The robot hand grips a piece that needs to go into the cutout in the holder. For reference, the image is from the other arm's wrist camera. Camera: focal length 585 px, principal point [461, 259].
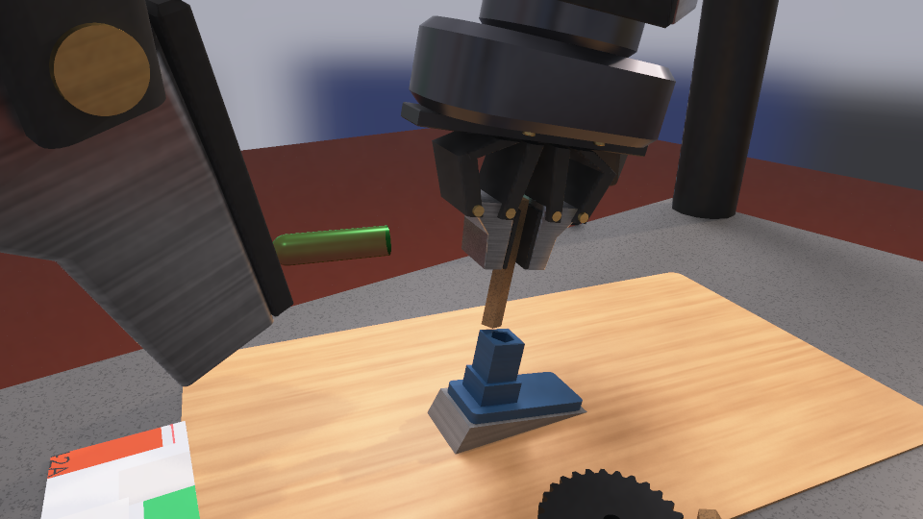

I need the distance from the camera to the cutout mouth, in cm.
27.5 cm

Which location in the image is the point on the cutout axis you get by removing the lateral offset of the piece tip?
[503, 330]

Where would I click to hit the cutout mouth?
[502, 336]

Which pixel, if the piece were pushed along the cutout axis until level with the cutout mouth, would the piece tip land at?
[489, 329]

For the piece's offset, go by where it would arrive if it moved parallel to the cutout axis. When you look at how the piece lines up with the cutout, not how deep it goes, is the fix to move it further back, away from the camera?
No

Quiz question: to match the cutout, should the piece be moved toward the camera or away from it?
Toward it

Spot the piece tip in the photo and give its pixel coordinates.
[490, 323]

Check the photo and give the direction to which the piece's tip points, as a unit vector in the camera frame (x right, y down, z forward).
[-0.18, 0.94, 0.31]

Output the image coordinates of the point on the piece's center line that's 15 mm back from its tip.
[496, 294]

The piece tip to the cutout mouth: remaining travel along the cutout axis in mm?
2.8 mm

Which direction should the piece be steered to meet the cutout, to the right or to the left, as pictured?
It should be steered to the right.

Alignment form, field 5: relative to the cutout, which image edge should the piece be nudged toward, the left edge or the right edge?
Right edge

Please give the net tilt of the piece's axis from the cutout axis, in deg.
0.1
